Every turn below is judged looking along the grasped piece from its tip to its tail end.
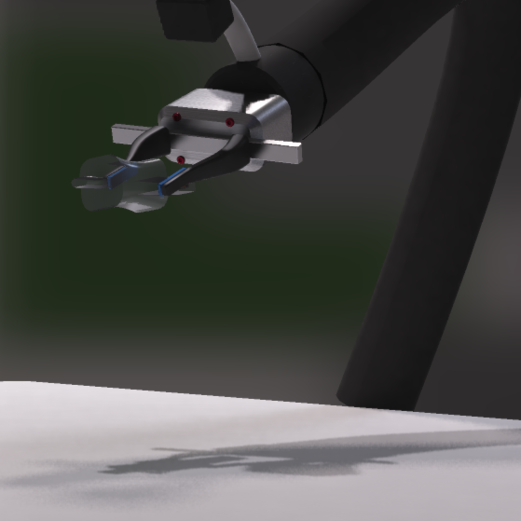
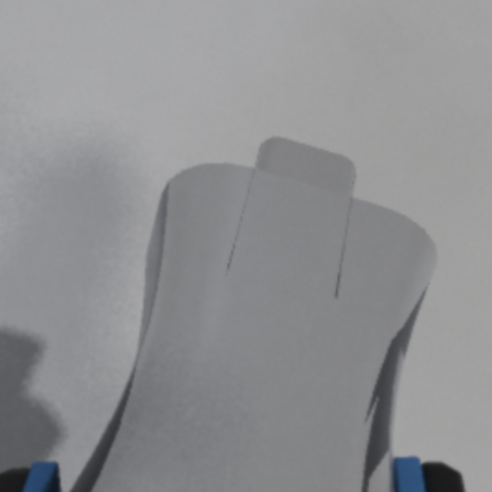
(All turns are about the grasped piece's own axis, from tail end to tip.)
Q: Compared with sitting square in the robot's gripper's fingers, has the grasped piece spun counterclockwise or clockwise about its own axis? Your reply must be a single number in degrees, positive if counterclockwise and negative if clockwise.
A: 15
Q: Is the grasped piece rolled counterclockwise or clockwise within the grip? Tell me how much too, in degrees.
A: Counterclockwise, 15°
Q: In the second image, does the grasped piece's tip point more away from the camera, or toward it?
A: Away
